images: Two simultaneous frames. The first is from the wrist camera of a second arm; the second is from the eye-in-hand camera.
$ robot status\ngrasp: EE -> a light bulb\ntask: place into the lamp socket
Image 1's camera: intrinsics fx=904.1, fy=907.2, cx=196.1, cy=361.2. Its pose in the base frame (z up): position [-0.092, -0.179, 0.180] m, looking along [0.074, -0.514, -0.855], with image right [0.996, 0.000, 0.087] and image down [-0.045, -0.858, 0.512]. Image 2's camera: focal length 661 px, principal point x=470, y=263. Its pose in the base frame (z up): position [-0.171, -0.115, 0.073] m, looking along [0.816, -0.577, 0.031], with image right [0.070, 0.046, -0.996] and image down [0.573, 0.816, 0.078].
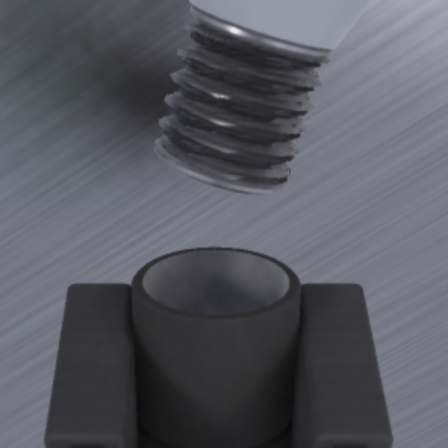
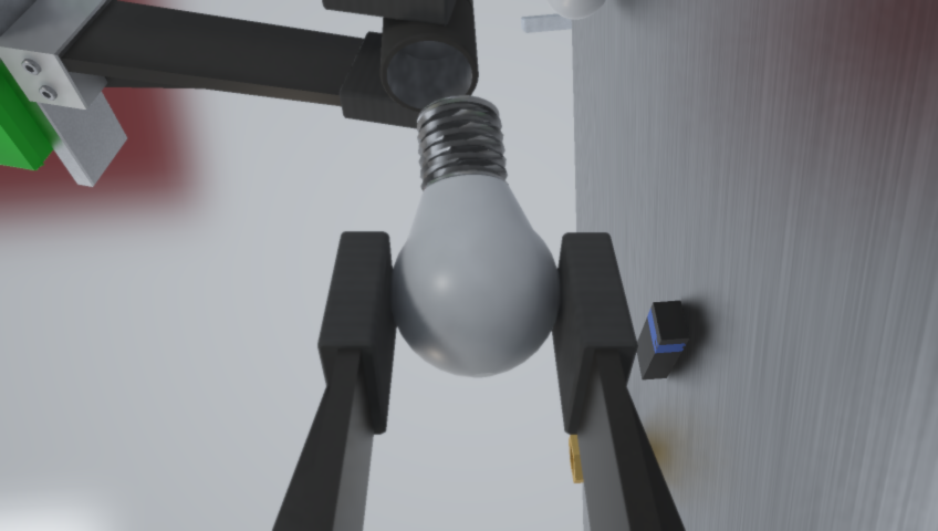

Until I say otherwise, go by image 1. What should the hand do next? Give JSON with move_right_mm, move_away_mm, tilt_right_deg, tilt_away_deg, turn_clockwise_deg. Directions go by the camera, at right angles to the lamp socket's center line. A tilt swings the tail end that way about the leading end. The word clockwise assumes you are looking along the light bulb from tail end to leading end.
{"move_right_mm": -0.2, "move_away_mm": -5.5, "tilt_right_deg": -16, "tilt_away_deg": -4, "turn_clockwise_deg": 0}
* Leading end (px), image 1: x=219, y=169
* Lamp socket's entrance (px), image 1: x=216, y=280
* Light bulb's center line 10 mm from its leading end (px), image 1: x=244, y=86
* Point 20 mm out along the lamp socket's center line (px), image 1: x=218, y=114
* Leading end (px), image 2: x=458, y=117
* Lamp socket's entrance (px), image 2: x=429, y=77
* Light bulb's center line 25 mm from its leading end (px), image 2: x=469, y=234
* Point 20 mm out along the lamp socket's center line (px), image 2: x=430, y=145
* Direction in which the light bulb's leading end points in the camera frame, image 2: [-0.09, -0.94, 0.33]
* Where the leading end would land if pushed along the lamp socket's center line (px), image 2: x=456, y=77
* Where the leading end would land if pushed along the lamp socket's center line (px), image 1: x=217, y=260
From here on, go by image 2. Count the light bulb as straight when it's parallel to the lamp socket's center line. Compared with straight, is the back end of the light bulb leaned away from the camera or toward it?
Away from the camera
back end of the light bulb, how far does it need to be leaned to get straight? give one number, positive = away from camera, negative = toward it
-16°
